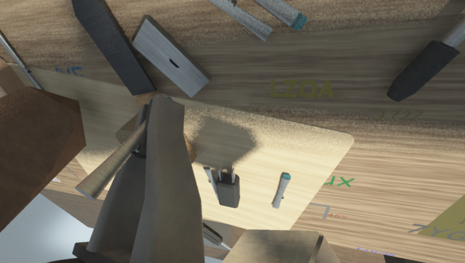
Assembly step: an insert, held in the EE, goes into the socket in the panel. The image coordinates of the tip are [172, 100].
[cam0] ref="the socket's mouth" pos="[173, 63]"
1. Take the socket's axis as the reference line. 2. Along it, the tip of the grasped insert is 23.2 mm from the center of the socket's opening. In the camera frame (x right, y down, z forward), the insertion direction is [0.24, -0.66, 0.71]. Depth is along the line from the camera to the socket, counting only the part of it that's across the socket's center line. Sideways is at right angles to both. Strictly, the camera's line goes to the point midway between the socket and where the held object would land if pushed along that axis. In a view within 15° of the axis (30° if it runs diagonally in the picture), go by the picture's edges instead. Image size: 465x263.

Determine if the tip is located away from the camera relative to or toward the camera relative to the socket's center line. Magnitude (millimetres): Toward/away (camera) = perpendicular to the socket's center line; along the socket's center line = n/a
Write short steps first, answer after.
Tip at [172, 100], socket at [173, 63]
Gap along the axis ≈ 23.2 mm
Pushed straight in, it lands at [188, 81]
Its miss has a component of 2.9 px away from the camera
Scale that way ≈ 1.2 px/mm
Offset = 2.9 / 1.2 = 2.4 mm
So: Away, 2.4 mm

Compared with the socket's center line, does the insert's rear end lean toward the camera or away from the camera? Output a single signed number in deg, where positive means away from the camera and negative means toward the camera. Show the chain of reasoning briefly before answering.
Tip at [172, 100]
50 mm back along its center line: [112, 164]
If it were straight, that would be at [117, 168]
The difference has a component of 0.2 px toward the camera
At about 1.09 px/mm, that's 0.2 / 1.09 = 0.2 mm
Its rear end leans asin(0.2 / 50) = 0° that way
So: 0
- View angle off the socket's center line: 38°
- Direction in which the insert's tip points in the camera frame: [0.26, -0.63, 0.73]
